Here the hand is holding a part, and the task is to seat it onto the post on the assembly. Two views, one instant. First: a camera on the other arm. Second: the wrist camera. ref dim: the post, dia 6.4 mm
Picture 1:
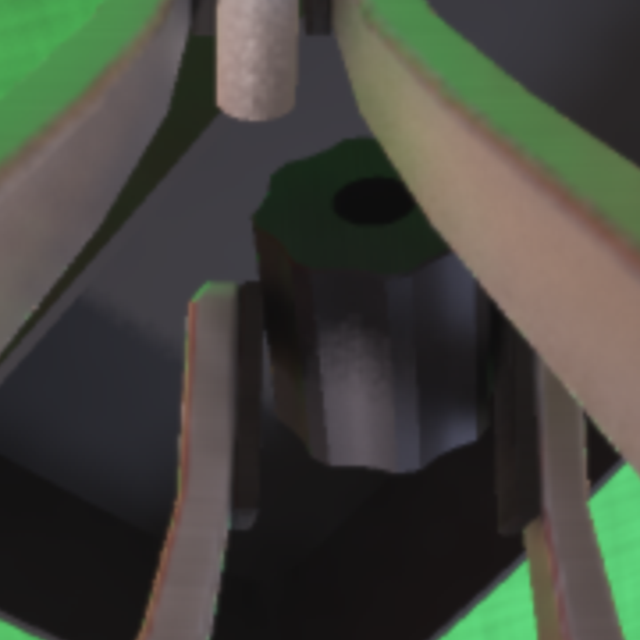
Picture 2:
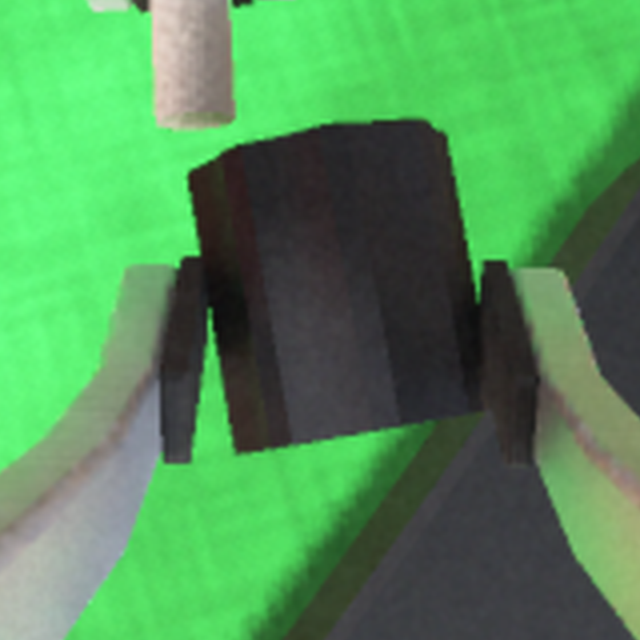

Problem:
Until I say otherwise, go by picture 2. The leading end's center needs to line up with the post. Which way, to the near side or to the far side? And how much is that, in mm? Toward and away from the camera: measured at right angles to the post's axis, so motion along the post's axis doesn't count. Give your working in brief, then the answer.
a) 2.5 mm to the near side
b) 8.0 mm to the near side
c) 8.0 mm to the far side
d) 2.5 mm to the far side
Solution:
Picture 2: leading end at (316, 151), post at (195, 121)
Picture 1: leading end at (374, 200), post at (256, 100)
Let g be the gap along the axis, d the offset away from picture 2's camera, and s the offset to the right in picture 2
s ≈ 9.0 mm
In picture 2 it looks 2.6 mm out along the axis: 0.98 g + 0.22 d - 0.01 s = 2.6
In picture 1 it looks 7.8 mm out along the axis: 0.86 g - 0.51 d - 0.02 s = 7.8
Solving: g = 4.5 mm, d = -8.0 mm
Answer: c
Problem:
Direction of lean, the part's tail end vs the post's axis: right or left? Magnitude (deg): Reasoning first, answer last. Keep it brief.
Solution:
Leading end at (316, 151)
20 mm back along its center line: (364, 420)
If it were straight, that would be at (331, 424)
The difference has a component of 33.3 px right
At about 13.86 px/mm, that's 33.3 / 13.86 = 2.4 mm
Its tail end leans asin(2.4 / 20) = 7° that way, so its leading end points left
Answer: Right, 7 deg
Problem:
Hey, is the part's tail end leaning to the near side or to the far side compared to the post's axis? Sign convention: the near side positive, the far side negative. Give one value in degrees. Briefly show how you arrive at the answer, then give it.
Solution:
If it were straight, the part would be seen about 79° from end-on
It's seen about 79° from end-on
Its tail end leans 79 - 79 = 0°
Answer: 0
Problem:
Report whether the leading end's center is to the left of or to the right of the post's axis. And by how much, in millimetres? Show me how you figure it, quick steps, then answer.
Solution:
Leading end at (316, 151), post at (195, 121)
Gap along the axis ≈ 4.6 mm
Pushed straight on, it lands at (312, 91)
Its miss has a component of 118.5 px right
Scale that way ≈ 13.13 px/mm
Offset = 118.5 / 13.13 = 9.0 mm
Answer: Right, 9.0 mm
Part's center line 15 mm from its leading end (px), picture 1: (384, 343)
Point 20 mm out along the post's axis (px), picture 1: (251, 293)
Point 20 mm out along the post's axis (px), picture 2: (207, 374)
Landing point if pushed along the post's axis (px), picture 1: (377, 152)
